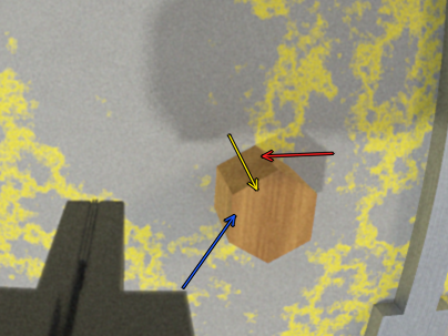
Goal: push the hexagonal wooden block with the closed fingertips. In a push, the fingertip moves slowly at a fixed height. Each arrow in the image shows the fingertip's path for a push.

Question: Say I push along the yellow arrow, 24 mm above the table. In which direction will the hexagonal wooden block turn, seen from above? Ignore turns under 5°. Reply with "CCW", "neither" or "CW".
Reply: neither
